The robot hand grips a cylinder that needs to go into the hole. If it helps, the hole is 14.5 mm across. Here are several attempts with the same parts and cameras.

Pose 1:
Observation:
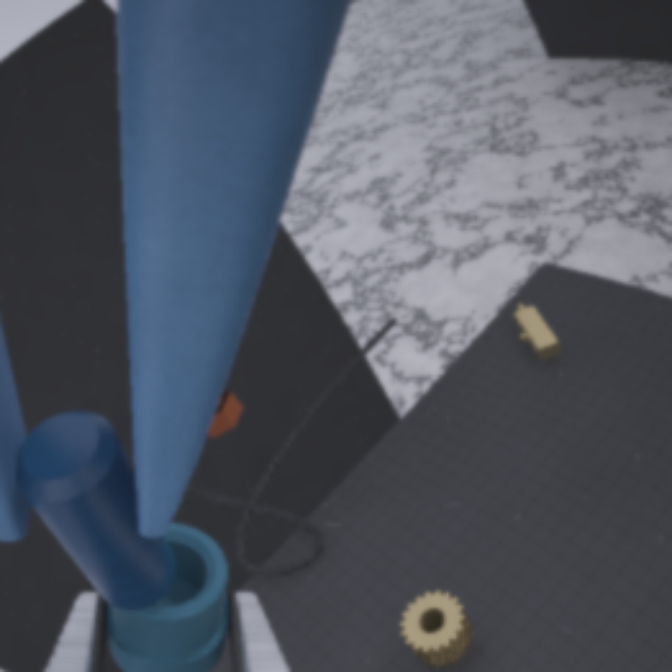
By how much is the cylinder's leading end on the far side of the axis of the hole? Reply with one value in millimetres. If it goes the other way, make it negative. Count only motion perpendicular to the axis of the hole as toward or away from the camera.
-3.0

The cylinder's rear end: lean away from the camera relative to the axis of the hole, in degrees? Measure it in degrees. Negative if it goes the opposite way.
-10

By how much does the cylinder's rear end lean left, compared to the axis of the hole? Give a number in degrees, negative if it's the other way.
13

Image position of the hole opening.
x=167, y=567

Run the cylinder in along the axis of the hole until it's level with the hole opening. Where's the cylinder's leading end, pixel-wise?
x=138, y=582

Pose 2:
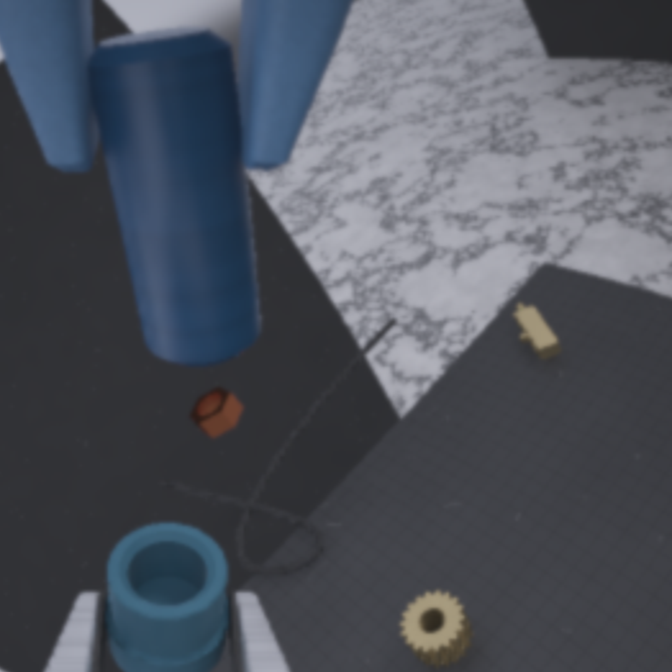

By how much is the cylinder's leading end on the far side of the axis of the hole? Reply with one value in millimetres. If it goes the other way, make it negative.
-0.3

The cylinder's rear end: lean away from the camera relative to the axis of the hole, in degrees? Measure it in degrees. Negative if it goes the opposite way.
0

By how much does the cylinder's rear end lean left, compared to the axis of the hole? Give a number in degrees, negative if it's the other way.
9

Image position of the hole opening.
x=167, y=567

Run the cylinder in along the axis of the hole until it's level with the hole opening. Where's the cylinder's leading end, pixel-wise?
x=192, y=569

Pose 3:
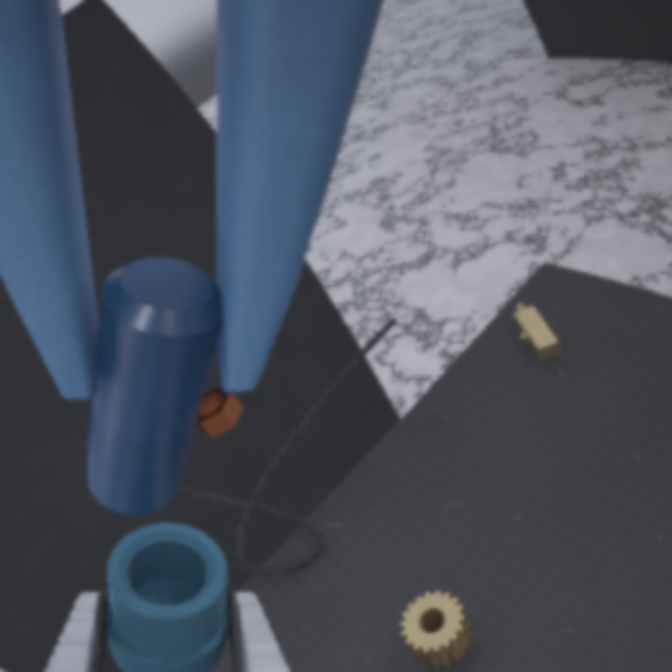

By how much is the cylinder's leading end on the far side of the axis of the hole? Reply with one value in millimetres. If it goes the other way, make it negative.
1.4

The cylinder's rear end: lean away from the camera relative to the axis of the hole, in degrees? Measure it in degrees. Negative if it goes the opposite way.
-8

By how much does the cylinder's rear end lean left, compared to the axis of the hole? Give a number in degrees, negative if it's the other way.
-8

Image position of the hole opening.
x=167, y=567

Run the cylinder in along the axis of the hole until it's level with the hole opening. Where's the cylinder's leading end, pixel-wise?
x=136, y=562

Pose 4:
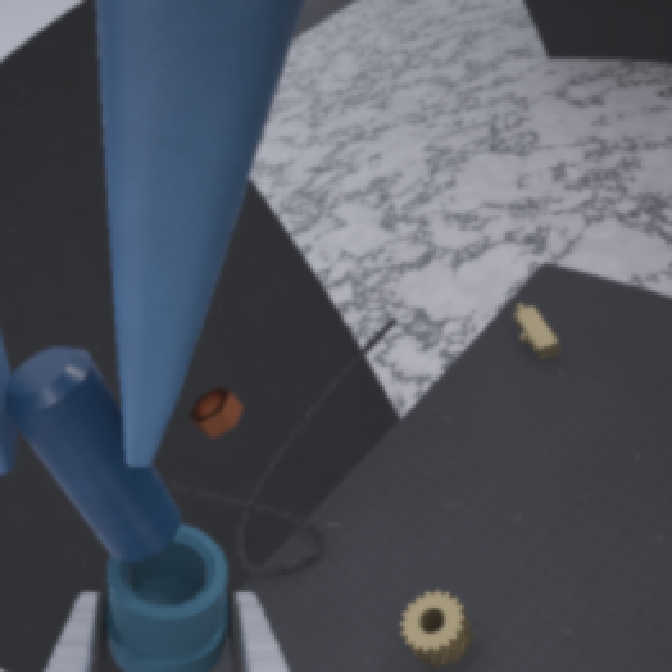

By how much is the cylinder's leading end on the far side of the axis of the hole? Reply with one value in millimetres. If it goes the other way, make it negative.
4.1

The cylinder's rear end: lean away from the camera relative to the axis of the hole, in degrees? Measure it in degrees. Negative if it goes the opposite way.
2

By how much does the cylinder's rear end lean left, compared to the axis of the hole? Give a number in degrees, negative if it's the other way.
22

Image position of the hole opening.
x=167, y=567

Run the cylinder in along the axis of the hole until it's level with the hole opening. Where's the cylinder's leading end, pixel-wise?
x=147, y=550

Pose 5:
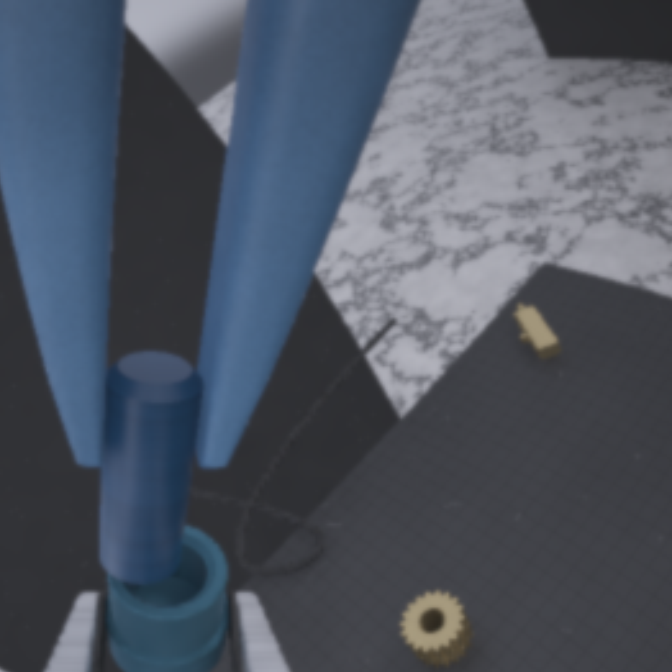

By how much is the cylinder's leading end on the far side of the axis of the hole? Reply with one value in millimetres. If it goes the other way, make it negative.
0.3

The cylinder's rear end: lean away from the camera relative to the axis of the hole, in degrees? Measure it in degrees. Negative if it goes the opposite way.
9

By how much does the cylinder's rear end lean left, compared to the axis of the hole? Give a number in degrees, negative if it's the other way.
-5

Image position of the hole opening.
x=167, y=567

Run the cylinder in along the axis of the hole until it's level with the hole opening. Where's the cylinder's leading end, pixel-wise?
x=139, y=567

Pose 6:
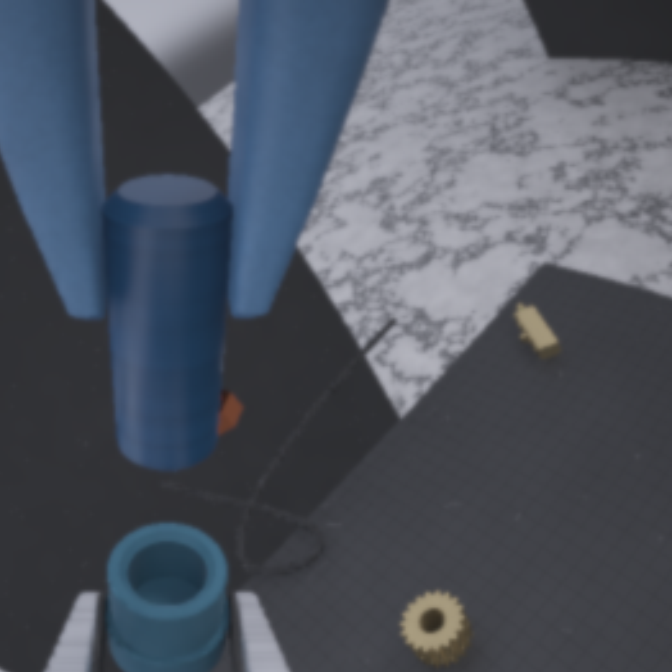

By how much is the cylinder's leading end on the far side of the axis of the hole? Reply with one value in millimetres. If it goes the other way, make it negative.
0.0

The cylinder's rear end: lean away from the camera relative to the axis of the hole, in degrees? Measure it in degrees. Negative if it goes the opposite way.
0

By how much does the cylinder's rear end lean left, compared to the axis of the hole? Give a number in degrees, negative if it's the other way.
0

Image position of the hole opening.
x=167, y=567

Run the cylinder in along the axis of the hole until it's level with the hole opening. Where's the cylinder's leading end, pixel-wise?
x=167, y=567

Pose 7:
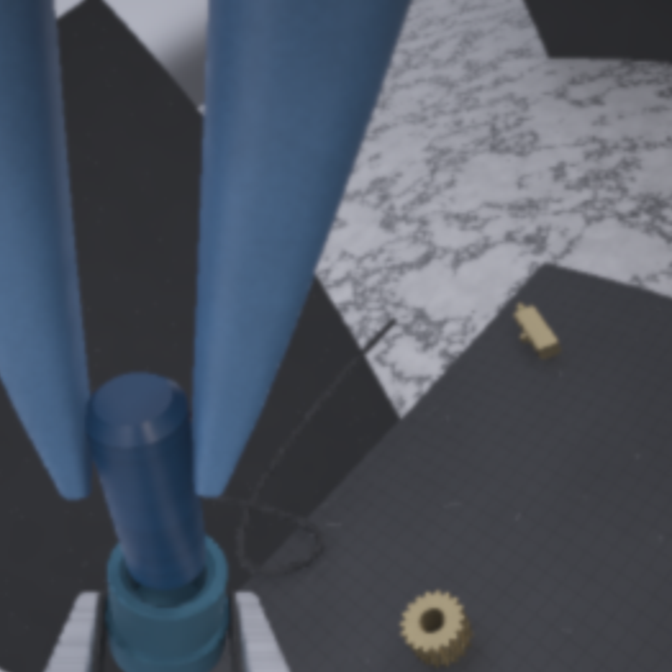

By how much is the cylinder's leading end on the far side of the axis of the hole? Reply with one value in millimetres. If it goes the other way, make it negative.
0.0

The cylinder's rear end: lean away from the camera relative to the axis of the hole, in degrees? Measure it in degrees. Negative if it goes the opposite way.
-4

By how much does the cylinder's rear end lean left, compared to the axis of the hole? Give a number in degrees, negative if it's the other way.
7

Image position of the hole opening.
x=167, y=567

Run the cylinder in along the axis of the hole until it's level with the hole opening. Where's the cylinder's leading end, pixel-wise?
x=167, y=567

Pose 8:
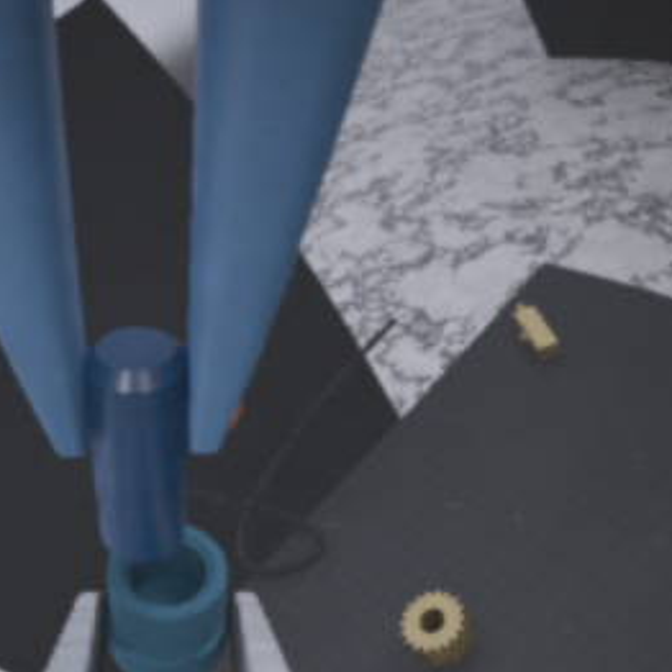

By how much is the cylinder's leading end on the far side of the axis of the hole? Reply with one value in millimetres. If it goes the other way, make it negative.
1.5

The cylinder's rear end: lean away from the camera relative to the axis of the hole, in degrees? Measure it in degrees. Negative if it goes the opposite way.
0

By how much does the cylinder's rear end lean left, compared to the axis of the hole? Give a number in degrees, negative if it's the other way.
0

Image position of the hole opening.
x=167, y=567

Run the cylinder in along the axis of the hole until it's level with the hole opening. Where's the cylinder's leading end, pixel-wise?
x=144, y=561
